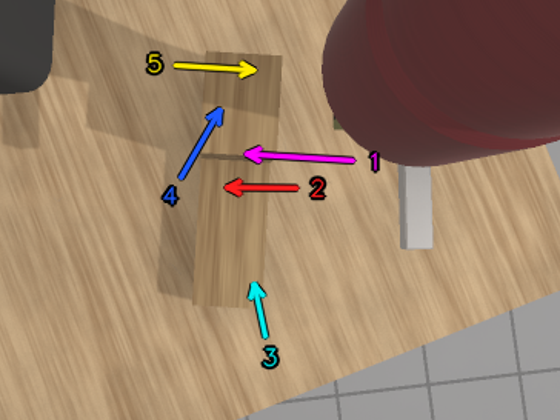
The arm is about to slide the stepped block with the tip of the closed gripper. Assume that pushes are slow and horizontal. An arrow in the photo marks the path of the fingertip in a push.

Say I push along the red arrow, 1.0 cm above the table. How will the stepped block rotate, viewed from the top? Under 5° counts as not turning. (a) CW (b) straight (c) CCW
a
